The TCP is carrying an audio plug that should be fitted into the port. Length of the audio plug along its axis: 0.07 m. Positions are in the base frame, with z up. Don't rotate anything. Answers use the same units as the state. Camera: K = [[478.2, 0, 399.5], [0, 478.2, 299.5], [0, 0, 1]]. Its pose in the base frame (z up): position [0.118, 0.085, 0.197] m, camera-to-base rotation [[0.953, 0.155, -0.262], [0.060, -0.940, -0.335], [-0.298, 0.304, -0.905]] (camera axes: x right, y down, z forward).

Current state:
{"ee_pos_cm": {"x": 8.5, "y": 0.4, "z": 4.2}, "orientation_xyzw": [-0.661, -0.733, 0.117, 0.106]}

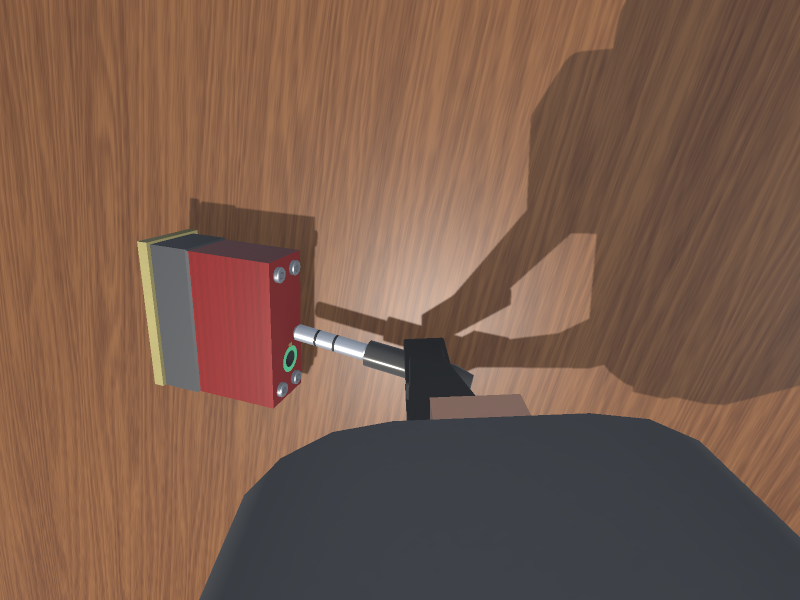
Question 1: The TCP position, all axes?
{"x": 8.5, "y": 0.4, "z": 4.2}

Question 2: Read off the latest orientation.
[-0.661, -0.733, 0.117, 0.106]

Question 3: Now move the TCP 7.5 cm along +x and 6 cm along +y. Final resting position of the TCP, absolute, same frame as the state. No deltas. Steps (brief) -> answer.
Now at {"x": 8.5, "y": 0.4, "z": 4.2}
Move by {"x": 7.5, "y": 6.0, "z": 0.0}
x: 8.5 + 7.5 = 16.0
y: 0.4 + 6.0 = 6.4
z: 4.2 + 0.0 = 4.2
=> {"x": 16.0, "y": 6.4, "z": 4.2}
